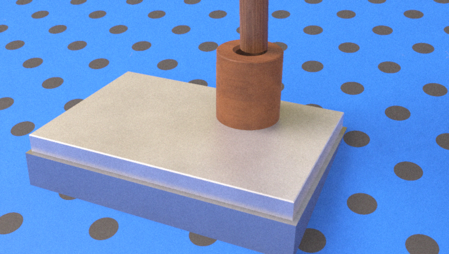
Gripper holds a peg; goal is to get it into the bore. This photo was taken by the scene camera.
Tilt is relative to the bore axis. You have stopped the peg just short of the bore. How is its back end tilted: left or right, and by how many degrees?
Left, 2°

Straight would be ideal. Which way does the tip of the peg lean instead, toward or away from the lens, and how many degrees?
Away from the lens, 6°

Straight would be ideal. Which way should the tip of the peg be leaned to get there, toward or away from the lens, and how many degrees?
Toward the lens, 6°

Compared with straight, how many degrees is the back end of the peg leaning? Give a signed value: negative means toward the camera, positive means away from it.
-6°

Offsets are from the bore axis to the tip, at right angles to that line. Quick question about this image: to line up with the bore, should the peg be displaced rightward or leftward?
It should be displaced leftward.

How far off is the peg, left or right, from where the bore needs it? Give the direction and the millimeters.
2 mm right

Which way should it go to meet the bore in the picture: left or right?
Left
